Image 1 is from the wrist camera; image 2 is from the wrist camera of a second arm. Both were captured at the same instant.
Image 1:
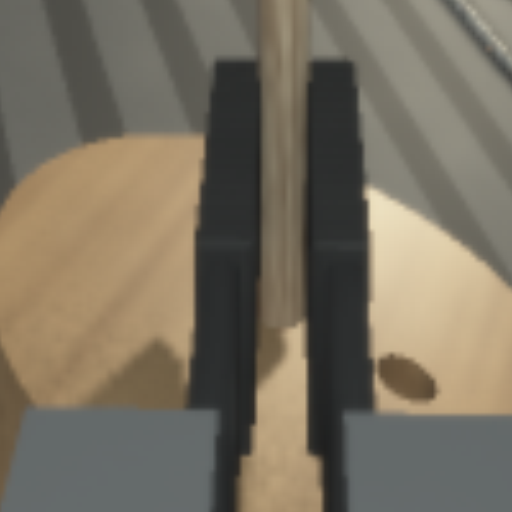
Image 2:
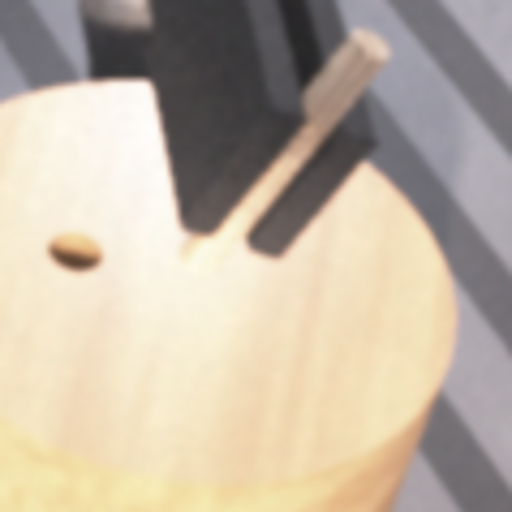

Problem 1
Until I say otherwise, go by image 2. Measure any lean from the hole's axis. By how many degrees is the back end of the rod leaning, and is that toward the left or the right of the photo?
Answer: 19.4°, toward the right.
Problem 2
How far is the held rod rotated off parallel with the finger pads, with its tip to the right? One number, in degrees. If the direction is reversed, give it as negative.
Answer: 0.0
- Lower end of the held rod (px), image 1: x=281, y=316
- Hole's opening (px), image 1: x=406, y=378
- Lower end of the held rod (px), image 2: x=194, y=263
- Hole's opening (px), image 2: x=75, y=252
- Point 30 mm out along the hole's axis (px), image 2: x=114, y=78
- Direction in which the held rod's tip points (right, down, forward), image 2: [-0.37, 0.65, 0.66]
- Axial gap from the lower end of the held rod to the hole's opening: 0.9 mm
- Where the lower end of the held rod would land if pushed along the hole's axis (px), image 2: x=193, y=268
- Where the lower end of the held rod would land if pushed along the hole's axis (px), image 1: x=278, y=323
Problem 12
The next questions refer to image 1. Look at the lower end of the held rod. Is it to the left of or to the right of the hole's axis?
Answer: Left
